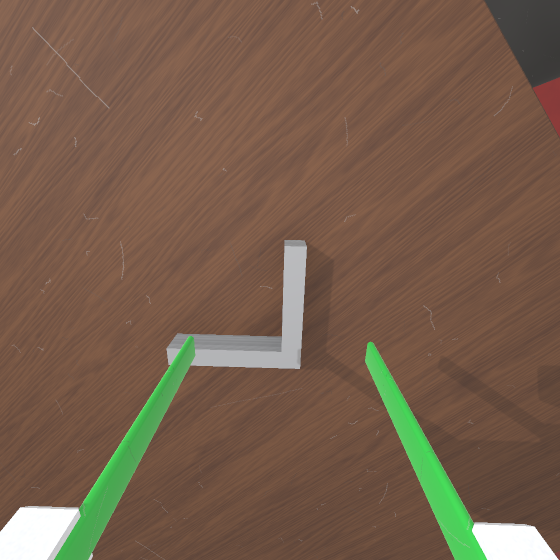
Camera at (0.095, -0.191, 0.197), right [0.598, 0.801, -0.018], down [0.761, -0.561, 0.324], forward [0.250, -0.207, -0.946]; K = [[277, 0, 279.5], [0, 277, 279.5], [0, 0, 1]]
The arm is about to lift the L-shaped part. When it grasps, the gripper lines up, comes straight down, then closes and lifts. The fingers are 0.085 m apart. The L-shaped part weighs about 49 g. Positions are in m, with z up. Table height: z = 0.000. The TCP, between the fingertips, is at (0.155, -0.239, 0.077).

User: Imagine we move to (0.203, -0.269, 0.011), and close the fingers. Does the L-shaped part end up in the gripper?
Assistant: No

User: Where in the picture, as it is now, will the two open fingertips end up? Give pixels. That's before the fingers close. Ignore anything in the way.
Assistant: (232, 361) and (340, 365)

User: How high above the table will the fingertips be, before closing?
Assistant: 0.011 m

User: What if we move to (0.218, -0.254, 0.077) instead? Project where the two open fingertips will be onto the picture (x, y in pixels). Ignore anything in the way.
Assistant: (249, 436) and (399, 442)

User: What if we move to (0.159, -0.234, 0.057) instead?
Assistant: (215, 327) and (365, 332)

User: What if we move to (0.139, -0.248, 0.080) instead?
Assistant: (155, 335) and (332, 341)

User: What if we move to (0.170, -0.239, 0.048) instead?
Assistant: (225, 336) and (364, 340)

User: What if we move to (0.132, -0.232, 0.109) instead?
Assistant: (137, 339) and (370, 346)

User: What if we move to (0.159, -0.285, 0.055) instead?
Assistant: (153, 369) and (292, 373)

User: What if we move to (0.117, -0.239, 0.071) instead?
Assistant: (146, 284) and (321, 289)

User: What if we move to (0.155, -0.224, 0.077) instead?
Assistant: (216, 331) and (390, 336)
